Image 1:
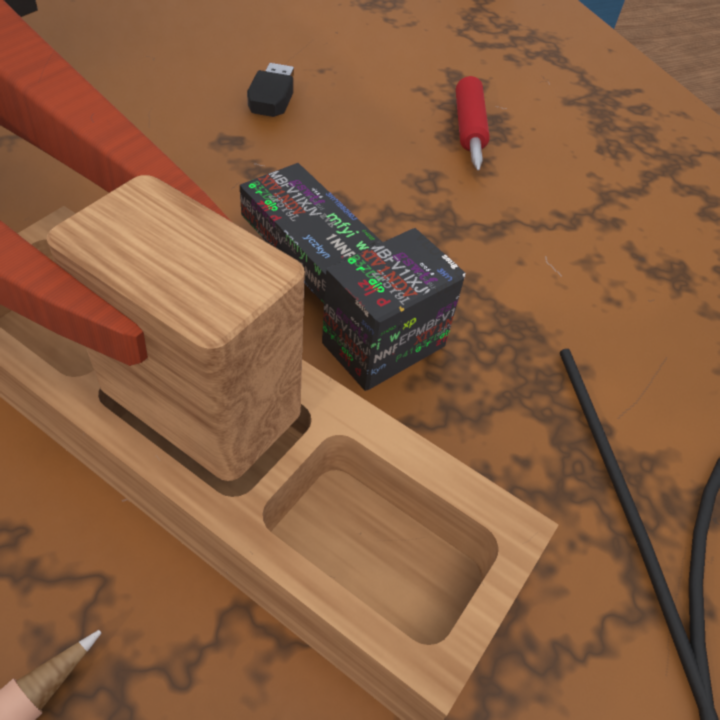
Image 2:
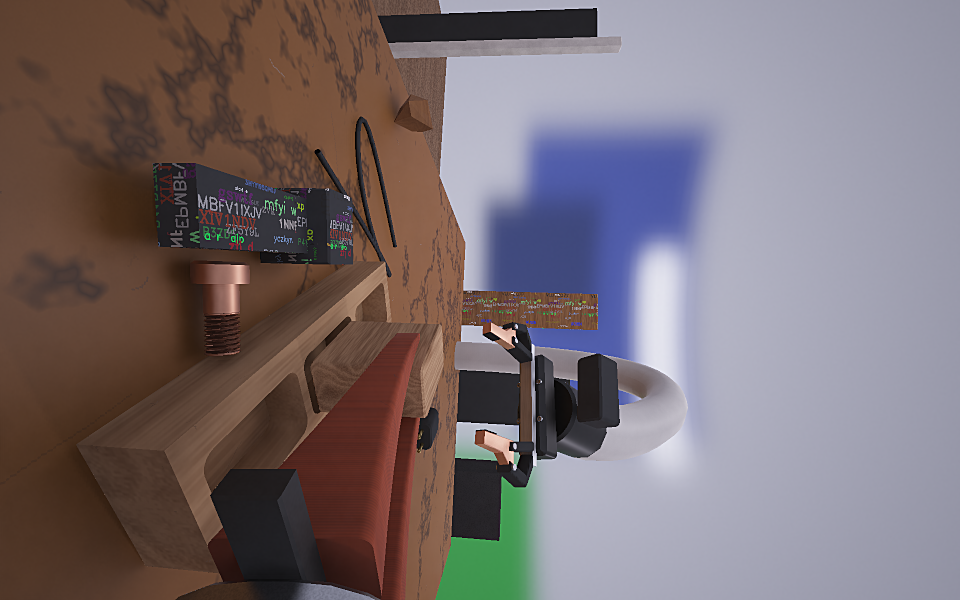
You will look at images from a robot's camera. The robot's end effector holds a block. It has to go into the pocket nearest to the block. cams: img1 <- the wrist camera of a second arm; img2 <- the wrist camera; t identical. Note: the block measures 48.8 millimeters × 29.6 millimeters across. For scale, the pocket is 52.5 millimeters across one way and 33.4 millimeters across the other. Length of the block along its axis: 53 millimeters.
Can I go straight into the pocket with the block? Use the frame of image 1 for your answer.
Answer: Yes. It's lined up and straight, so guide it straight in.
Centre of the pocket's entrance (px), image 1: [205, 405]
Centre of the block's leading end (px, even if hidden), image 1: [200, 398]
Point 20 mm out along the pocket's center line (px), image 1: [197, 359]
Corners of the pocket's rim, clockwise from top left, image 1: [88, 394], [179, 321], [320, 416], [236, 506]
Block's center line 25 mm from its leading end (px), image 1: [190, 338]
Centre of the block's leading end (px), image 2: [337, 362]
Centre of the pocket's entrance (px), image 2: [334, 361]
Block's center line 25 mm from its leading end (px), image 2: [382, 364]
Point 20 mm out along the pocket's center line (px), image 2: [370, 362]
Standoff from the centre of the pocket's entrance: 2 mm
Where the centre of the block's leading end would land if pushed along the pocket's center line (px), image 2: [333, 362]
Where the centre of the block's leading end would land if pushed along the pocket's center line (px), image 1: [201, 402]
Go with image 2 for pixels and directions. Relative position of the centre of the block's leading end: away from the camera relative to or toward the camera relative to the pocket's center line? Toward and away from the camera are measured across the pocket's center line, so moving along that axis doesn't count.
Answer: Toward
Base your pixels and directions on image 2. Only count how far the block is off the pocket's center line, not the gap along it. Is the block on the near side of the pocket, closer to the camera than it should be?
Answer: Yes
